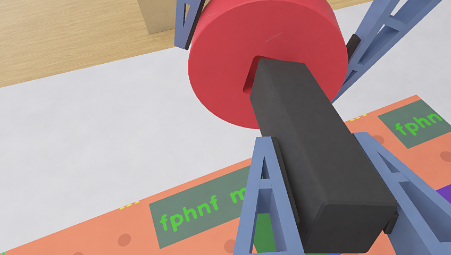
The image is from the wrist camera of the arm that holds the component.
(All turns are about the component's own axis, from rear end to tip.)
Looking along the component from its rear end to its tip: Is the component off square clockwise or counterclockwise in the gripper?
Clockwise
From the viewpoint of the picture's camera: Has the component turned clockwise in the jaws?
Yes
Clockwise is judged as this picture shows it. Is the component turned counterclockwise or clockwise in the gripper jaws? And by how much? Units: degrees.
Clockwise, 11°
